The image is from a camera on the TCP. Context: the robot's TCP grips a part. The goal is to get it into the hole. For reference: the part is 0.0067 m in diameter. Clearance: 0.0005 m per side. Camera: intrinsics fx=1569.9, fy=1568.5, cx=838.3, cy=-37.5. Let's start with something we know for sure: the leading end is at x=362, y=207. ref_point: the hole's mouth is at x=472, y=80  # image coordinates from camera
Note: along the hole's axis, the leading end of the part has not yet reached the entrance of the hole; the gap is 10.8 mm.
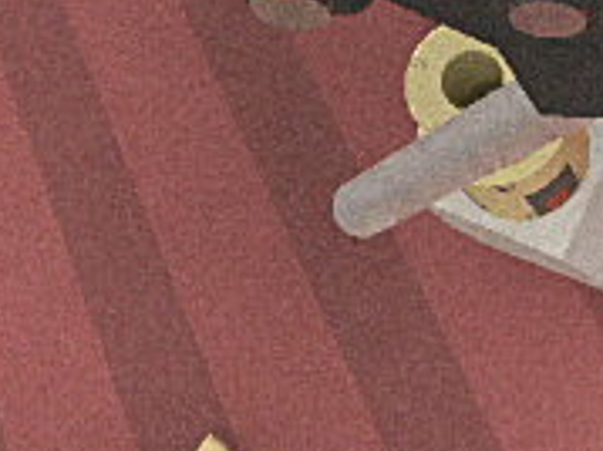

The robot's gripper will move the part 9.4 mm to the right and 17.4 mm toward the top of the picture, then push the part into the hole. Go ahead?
Not yet. Swing the part's tail end 30 degrees to the left and 3 degrees toward the bottom of the picture, pivoting on its leading end. Then make that move, and guide it straight in.
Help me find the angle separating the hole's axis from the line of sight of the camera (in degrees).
16
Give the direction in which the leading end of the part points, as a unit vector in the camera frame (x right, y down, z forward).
[-0.56, 0.30, 0.77]
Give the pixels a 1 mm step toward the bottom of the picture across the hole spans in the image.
7.9
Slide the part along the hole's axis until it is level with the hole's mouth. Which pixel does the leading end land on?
x=382, y=221
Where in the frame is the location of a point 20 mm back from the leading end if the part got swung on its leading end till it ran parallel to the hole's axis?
x=318, y=178
